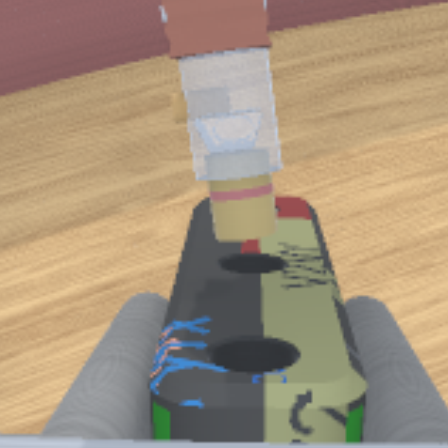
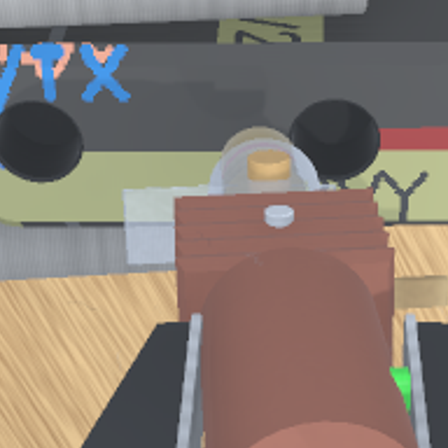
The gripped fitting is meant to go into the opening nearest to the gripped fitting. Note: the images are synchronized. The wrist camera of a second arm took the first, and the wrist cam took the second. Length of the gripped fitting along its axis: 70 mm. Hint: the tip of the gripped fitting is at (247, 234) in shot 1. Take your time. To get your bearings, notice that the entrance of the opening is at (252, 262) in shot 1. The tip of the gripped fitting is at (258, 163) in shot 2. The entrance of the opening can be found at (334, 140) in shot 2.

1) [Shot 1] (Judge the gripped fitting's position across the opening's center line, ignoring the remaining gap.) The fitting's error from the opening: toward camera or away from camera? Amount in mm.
Toward camera, 8.6 mm.
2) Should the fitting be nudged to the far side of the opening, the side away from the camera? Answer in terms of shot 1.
Yes
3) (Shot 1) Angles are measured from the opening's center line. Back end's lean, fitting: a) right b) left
b
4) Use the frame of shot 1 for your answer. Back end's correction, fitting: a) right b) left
a
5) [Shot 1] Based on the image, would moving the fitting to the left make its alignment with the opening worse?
Yes
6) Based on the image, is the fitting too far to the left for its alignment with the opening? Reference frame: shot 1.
Yes
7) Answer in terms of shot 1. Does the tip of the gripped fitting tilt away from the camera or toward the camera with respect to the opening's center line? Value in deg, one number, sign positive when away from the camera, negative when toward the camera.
-5
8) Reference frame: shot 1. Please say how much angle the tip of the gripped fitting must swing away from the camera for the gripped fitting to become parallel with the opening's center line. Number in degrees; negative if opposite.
5
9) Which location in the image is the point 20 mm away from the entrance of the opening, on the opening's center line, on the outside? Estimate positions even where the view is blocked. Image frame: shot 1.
(254, 132)
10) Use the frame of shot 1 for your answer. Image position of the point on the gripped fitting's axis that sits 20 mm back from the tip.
(228, 92)
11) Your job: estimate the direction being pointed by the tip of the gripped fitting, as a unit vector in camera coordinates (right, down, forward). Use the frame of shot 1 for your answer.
[0.13, 0.94, 0.31]
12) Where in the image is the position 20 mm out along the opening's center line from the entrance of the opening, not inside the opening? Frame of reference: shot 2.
(337, 230)
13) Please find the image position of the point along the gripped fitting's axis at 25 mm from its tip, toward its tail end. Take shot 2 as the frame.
(274, 252)
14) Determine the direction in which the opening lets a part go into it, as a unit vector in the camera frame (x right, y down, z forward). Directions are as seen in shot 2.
[0.00, -0.57, 0.82]
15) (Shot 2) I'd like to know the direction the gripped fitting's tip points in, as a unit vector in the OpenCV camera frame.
[-0.09, -0.45, 0.89]
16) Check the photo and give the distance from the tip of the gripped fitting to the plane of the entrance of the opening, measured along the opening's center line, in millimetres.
6.8 mm
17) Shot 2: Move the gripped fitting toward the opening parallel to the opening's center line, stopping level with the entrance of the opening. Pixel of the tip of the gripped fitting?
(260, 134)
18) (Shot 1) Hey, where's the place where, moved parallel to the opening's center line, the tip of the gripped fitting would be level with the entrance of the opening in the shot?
(246, 280)
